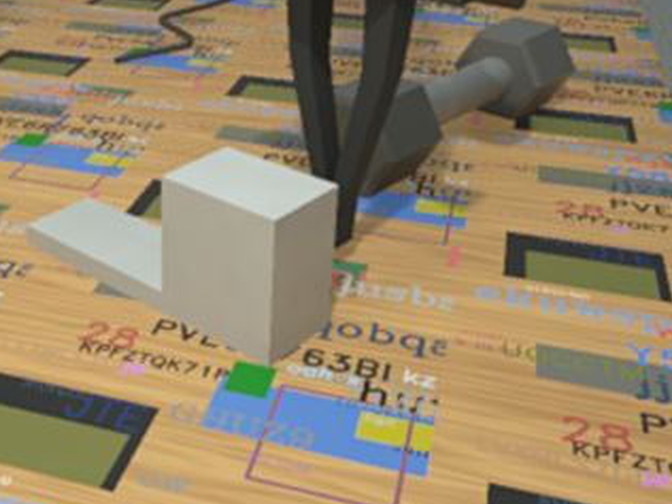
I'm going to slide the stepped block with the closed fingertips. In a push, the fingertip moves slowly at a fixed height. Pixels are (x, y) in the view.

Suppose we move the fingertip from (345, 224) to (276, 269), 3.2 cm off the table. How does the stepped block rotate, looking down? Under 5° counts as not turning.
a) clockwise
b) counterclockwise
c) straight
a
